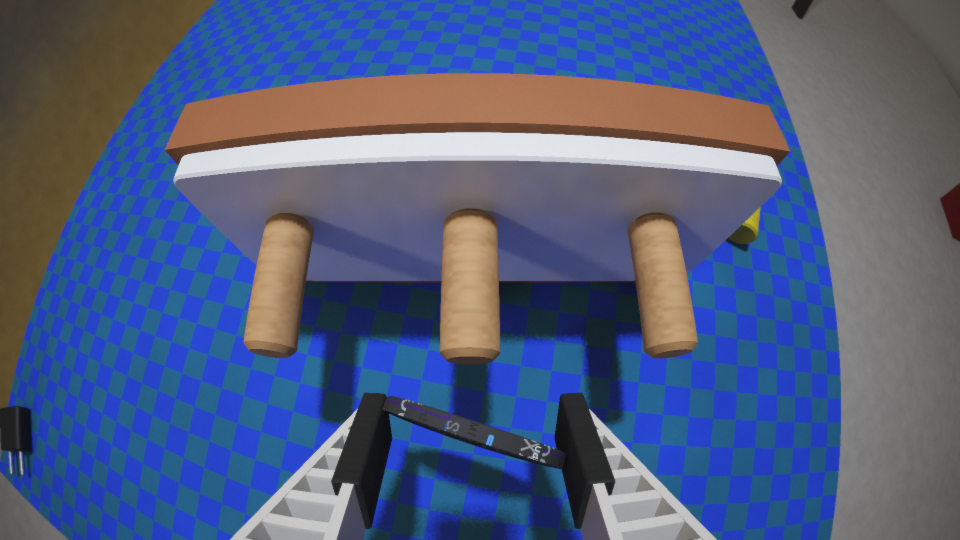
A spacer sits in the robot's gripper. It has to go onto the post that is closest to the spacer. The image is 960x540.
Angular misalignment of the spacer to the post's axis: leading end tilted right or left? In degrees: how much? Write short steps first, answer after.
Leading end at [475, 428]
10 mm back along its center line: [463, 463]
If it were straight, that would be at [475, 464]
The difference has a component of 12.0 px left
At about 3.76 px/mm, that's 12.0 / 3.76 = 3.2 mm
Its rear end leans asin(3.2 / 10) = 19° that way, so its leading end points right
=> right, 19°

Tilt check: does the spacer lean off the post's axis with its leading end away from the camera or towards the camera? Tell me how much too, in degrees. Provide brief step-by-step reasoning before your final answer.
If it were straight, the spacer would be seen about 89° from end-on
It's seen about 87° from end-on
Its rear end leans 89 - 87 = 2° towards the camera, so its leading end points away from the camera
=> away, 2°
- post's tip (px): [469, 360]
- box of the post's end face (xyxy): [446, 356, 493, 364]
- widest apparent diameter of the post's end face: 46 px
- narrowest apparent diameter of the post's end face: 8 px
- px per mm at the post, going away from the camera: 0.7
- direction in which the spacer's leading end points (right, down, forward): [0.32, -0.86, 0.40]
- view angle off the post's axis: 80°
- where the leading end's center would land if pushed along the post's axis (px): [475, 361]
